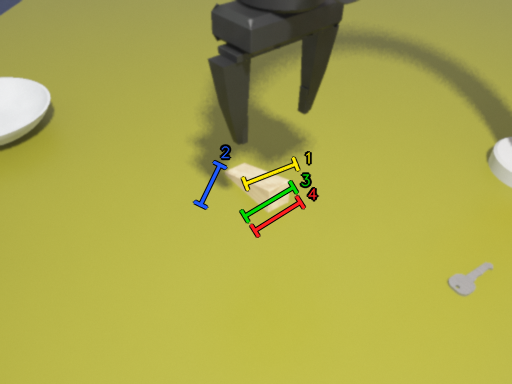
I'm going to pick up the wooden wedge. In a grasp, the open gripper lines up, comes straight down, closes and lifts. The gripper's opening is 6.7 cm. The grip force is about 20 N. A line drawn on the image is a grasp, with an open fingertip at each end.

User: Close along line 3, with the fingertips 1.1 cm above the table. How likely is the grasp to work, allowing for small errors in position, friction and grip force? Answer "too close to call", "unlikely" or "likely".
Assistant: likely
